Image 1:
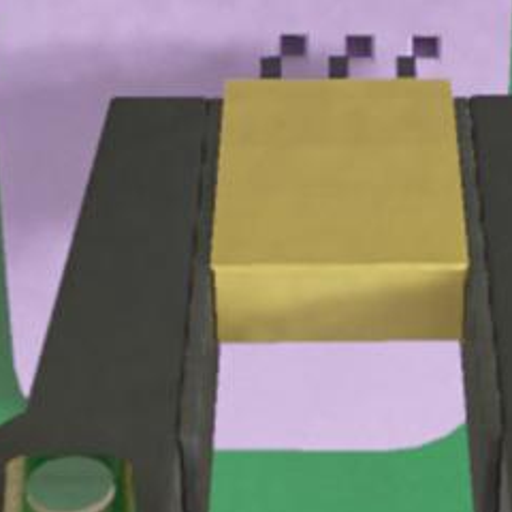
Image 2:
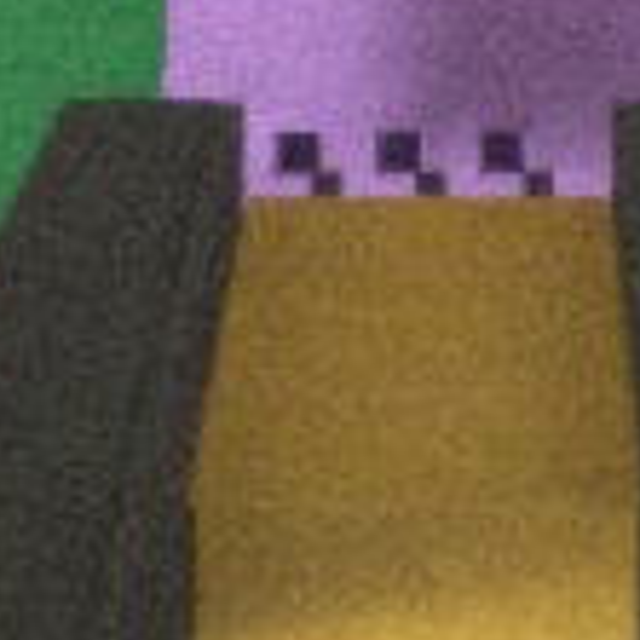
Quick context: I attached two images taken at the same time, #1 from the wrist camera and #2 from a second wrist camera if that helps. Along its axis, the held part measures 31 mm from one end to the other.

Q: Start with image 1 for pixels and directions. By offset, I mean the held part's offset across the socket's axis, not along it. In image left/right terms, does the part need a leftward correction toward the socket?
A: No
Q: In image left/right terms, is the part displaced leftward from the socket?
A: Yes
